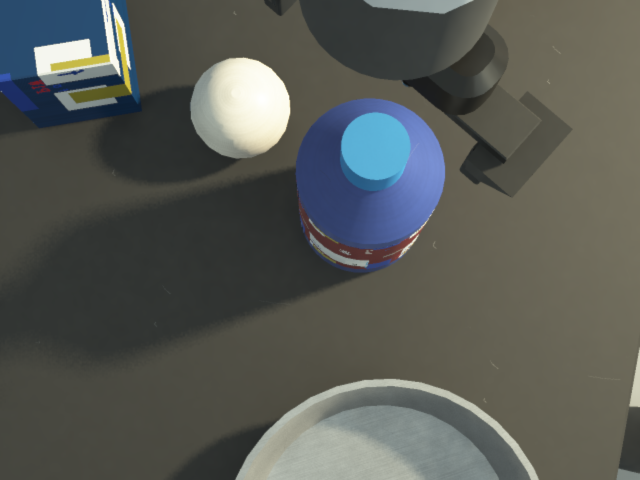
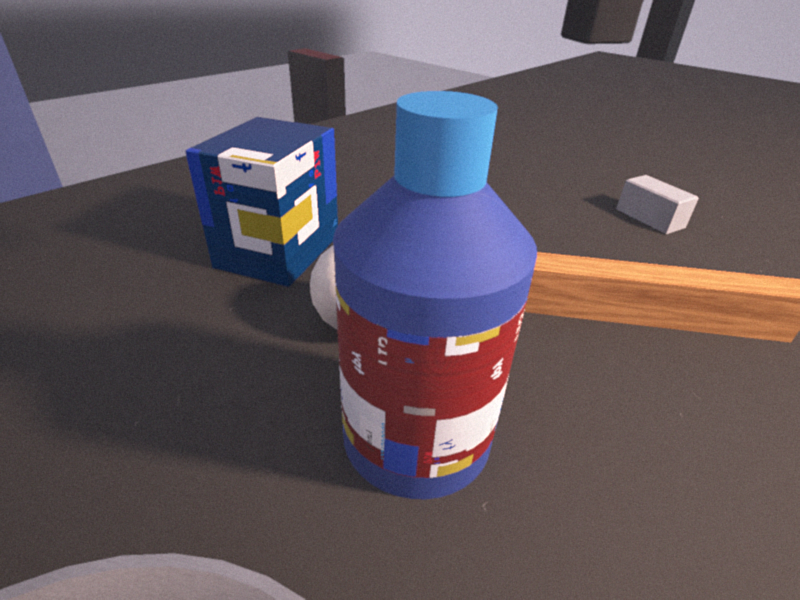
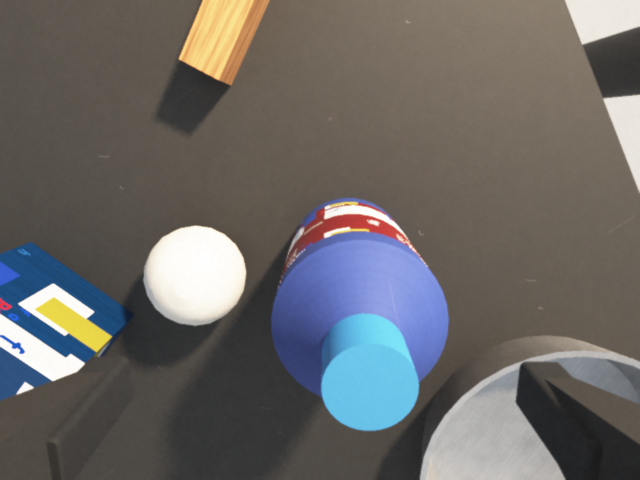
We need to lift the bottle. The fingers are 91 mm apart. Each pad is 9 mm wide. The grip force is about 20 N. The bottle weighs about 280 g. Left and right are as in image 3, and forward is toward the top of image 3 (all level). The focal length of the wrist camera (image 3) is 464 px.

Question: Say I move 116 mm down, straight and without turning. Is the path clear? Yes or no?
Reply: No

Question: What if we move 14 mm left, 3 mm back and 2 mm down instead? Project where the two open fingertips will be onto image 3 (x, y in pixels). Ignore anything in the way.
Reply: (81, 384) and (455, 389)

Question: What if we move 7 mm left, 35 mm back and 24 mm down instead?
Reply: (153, 438) and (451, 442)
